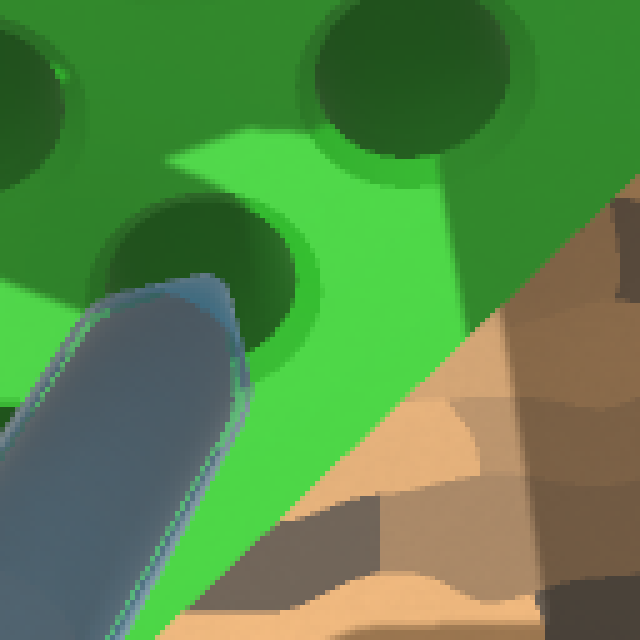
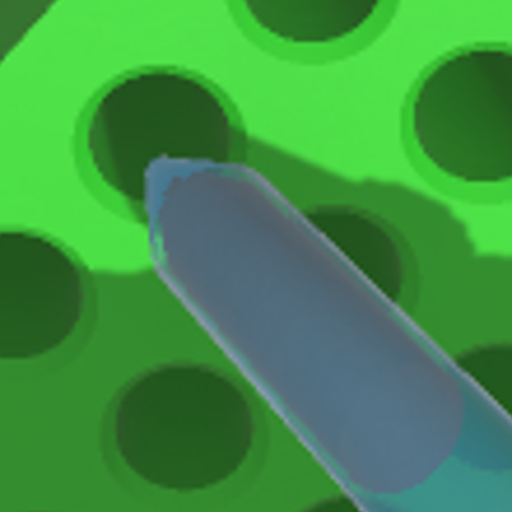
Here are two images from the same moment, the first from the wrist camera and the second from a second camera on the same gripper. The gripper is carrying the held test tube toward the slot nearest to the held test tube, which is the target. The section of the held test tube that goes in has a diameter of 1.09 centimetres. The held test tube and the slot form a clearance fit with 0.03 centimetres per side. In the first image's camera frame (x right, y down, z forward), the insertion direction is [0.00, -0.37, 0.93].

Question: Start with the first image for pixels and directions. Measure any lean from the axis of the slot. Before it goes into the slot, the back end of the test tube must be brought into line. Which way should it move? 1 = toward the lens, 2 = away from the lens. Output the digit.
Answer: 2
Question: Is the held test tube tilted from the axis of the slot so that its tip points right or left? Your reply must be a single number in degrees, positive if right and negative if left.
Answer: 23
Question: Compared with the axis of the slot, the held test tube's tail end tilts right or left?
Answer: left
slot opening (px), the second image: (160, 146)
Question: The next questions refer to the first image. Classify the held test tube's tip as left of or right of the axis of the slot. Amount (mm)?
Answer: 0.3 mm right
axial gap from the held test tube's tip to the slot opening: 2.0 mm
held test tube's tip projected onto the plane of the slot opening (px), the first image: (204, 276)
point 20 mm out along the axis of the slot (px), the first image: (247, 483)
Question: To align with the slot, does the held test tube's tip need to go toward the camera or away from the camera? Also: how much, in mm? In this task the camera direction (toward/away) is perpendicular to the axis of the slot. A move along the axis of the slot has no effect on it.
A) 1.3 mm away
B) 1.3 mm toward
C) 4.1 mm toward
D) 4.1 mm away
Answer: A
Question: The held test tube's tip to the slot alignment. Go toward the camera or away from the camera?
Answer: away
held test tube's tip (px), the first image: (208, 294)
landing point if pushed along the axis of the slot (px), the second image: (160, 160)
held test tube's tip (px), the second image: (160, 172)
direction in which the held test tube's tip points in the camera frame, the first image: [0.39, -0.33, 0.86]
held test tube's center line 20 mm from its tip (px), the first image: (102, 466)
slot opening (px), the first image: (203, 295)
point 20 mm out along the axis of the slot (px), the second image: (167, 273)
